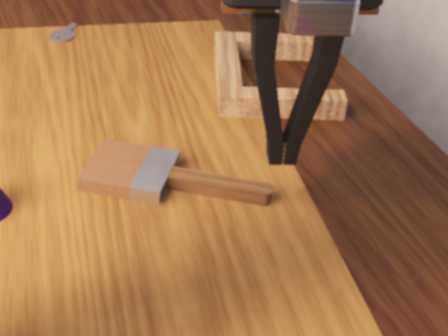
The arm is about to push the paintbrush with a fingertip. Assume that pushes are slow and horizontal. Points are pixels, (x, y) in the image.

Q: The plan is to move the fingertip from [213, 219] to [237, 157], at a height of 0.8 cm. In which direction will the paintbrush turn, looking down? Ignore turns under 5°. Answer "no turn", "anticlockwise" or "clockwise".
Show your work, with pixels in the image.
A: In the image, it goes mostly up.
The center of mass is at [158, 175].
The push's line passes right of the center of mass.
Pushing up, right of the center of mass, turns it counterclockwise.
Answer: anticlockwise
